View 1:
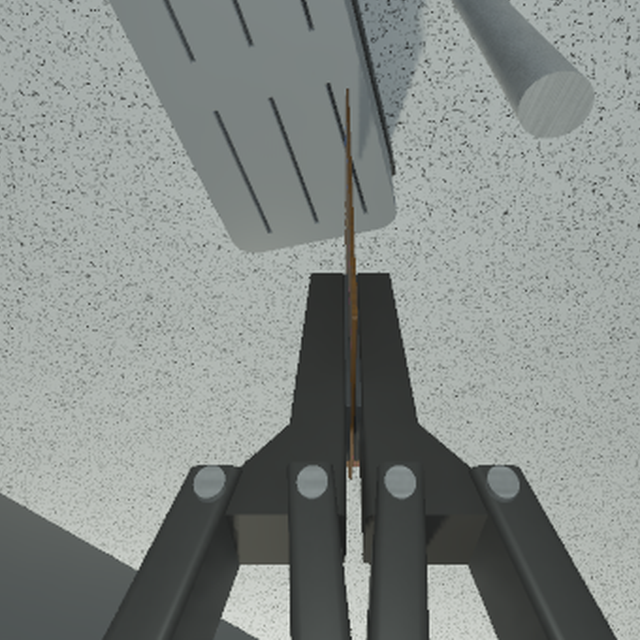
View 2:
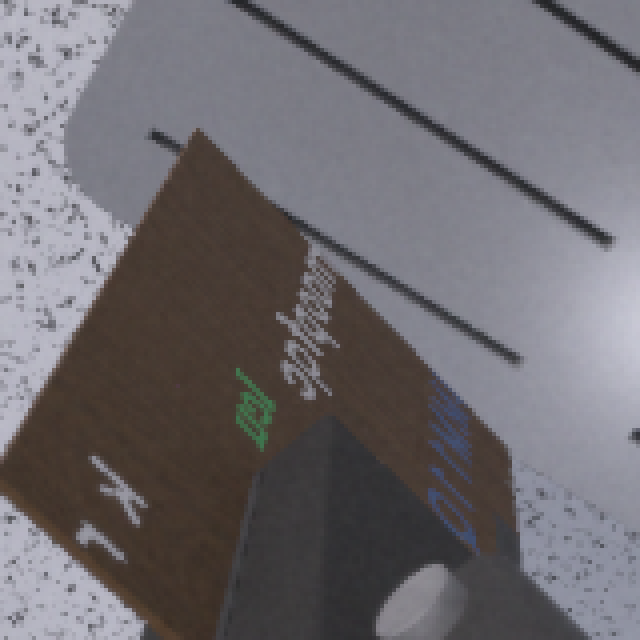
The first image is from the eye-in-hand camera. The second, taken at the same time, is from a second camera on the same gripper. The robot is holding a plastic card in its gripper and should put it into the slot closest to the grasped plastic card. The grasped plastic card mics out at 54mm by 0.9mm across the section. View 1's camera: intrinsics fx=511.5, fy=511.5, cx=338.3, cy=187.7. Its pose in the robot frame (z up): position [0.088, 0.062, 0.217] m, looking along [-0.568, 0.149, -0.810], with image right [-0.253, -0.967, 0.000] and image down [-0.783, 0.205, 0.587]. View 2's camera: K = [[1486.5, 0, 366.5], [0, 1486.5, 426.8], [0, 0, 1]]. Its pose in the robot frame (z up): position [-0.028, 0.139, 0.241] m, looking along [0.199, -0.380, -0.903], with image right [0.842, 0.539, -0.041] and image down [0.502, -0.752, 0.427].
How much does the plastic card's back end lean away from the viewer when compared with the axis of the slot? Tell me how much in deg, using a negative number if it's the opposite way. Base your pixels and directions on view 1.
0
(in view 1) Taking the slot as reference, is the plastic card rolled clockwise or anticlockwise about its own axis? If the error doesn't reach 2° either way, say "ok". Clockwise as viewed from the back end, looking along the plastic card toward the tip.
Clockwise
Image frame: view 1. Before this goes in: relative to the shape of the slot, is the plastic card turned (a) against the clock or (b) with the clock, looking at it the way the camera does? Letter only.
b
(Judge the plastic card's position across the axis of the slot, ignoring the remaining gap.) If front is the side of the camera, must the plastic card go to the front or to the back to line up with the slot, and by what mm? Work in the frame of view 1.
To the back, 3.0 mm.
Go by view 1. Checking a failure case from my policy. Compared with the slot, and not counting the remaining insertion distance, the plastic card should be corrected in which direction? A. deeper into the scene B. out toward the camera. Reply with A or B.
A
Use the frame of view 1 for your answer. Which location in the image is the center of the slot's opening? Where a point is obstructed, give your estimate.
(348, 153)
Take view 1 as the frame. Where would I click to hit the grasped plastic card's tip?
(346, 164)
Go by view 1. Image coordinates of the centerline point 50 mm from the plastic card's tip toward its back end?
(349, 275)
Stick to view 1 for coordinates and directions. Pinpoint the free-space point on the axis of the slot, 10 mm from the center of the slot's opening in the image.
(349, 169)
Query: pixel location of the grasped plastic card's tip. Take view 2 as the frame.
(358, 297)
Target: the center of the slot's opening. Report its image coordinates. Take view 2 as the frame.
(341, 253)
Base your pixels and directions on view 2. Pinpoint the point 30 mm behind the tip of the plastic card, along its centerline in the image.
(344, 401)
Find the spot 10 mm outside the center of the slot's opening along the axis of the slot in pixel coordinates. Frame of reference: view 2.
(336, 280)
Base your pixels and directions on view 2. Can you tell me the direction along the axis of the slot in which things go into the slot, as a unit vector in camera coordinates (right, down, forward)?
[0.04, -0.43, 0.90]
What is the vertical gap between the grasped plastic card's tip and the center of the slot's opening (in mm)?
11.3 mm
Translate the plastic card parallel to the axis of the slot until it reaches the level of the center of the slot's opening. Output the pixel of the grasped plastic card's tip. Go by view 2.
(362, 265)
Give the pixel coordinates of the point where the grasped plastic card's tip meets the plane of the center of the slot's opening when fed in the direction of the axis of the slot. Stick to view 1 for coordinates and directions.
(346, 146)
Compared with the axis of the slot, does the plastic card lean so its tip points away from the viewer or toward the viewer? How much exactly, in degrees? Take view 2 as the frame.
0°
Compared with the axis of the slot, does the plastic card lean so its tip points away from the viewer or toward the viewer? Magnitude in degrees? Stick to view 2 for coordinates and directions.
0°
